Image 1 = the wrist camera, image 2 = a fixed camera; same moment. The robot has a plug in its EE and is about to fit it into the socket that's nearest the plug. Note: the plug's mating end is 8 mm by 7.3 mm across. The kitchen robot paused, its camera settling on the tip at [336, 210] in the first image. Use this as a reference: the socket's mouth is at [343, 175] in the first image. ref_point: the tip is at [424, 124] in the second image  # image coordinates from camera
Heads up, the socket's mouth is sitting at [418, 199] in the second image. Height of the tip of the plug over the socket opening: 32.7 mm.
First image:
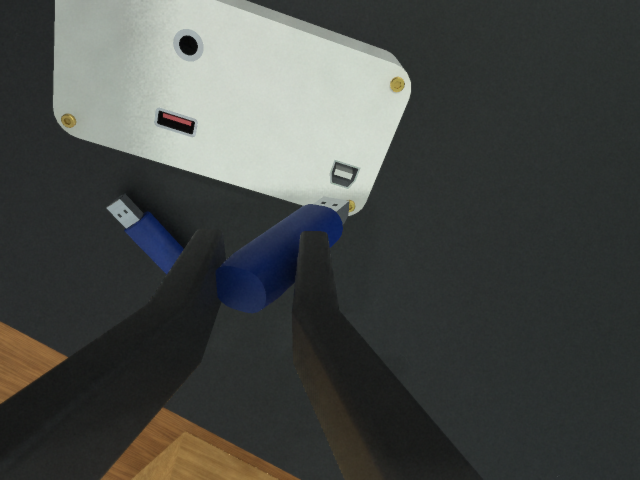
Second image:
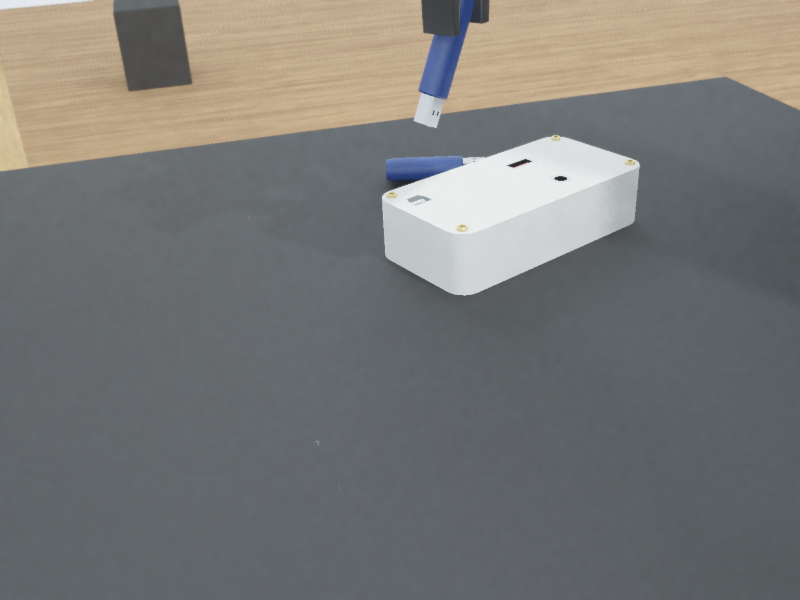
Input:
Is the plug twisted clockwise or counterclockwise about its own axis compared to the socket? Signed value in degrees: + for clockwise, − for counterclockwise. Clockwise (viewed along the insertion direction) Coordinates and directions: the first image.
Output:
-17

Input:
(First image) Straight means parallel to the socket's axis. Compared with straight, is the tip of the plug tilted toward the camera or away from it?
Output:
The tip is tilted 9° away from the camera.

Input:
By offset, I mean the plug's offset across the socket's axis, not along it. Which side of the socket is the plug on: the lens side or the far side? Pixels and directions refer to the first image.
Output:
the lens side

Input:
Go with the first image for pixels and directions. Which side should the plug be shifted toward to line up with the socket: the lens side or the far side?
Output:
the far side

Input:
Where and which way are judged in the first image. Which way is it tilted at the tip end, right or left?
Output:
right

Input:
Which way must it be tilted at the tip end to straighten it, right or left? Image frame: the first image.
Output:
left
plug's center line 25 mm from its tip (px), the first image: [298, 240]
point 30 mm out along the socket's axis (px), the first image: [345, 213]
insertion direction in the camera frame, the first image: [0.03, -0.51, 0.86]
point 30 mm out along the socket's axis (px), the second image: [415, 132]
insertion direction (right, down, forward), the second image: [0.05, 0.87, 0.49]
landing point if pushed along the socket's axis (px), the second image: [426, 198]
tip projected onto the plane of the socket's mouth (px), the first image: [335, 168]

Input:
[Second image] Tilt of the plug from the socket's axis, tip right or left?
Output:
left
